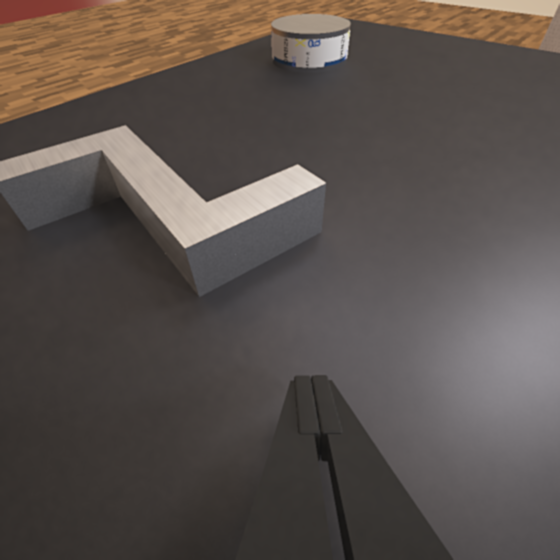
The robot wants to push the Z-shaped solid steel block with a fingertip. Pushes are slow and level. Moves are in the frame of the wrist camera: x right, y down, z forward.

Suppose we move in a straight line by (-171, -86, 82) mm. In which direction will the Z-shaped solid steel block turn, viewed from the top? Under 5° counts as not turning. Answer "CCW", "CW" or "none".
CW
